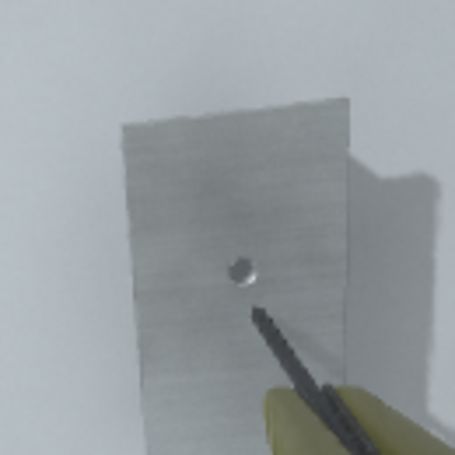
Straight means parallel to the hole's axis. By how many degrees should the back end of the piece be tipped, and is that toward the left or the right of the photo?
4°, toward the left.
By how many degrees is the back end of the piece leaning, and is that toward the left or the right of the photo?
4°, toward the right.
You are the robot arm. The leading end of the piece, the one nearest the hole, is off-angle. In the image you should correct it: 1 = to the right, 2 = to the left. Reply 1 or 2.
1
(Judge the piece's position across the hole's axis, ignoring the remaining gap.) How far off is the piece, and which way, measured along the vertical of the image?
5.1 mm toward the bottom
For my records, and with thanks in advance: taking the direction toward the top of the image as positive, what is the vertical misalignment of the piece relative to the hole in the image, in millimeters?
-5.1 mm
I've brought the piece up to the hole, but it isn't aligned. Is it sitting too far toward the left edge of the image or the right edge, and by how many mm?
The right edge, 1.6 mm
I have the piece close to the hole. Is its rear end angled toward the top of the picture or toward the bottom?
Bottom
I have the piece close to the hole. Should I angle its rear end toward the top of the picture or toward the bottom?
Top
